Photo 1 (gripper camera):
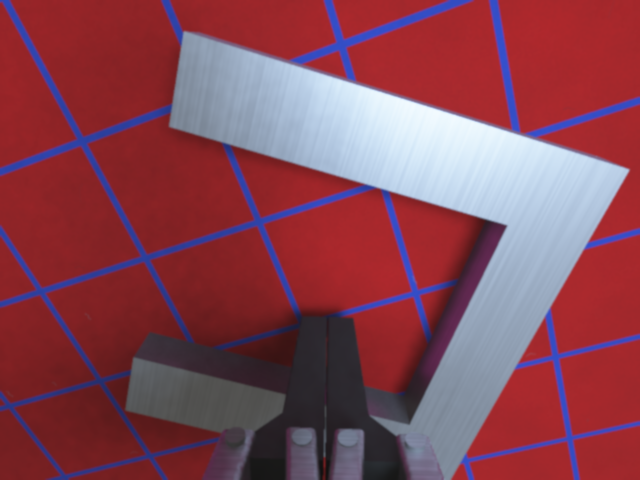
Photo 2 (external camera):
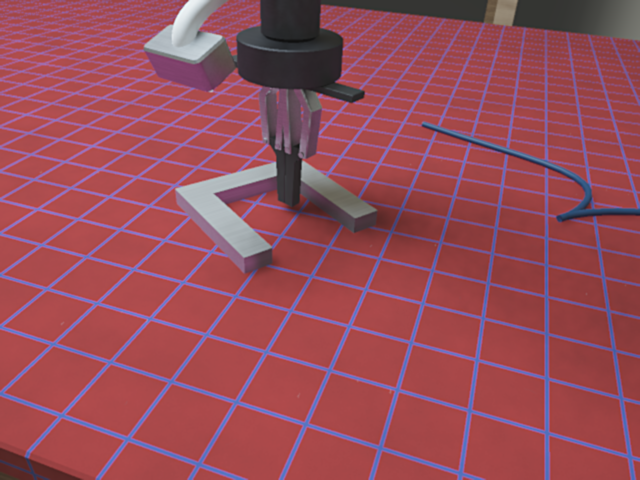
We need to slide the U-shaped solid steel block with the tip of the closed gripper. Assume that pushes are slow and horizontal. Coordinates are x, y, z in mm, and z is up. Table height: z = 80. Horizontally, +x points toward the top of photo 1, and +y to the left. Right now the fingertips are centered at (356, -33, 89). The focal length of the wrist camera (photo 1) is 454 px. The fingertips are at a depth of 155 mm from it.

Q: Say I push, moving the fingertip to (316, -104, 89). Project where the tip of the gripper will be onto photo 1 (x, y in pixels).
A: (517, 423)

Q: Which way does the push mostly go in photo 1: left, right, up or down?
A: right

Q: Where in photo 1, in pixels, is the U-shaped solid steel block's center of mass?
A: (377, 303)

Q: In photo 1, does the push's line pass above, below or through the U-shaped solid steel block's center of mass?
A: Below it

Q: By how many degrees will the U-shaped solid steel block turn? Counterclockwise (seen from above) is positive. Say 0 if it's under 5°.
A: 13

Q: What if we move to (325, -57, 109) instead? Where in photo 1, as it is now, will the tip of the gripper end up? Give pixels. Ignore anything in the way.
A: (398, 446)

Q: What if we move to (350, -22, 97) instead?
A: (294, 357)
